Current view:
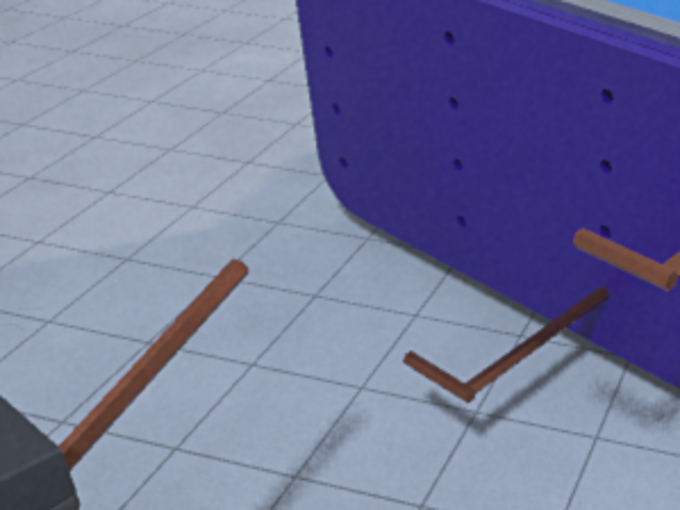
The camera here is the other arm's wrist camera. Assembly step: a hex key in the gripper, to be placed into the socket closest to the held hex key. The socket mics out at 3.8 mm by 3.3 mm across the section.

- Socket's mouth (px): (607, 96)
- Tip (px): (241, 265)
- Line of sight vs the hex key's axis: 68°
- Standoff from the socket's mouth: 86 mm
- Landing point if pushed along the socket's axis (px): (594, 90)

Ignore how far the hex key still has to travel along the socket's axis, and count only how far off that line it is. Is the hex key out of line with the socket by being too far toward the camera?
No

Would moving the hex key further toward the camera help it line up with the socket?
Yes

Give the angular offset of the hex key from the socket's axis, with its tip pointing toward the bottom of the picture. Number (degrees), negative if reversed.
-21

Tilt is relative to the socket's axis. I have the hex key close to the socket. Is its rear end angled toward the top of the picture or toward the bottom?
Bottom

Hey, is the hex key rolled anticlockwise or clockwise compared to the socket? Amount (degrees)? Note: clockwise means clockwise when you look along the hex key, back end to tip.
Hard to tell from this view: somewhere between 24° clockwise and 22° anticlockwise. I'd look again from closer, or from another side.

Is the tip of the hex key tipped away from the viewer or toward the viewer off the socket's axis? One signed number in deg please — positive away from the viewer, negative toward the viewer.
0
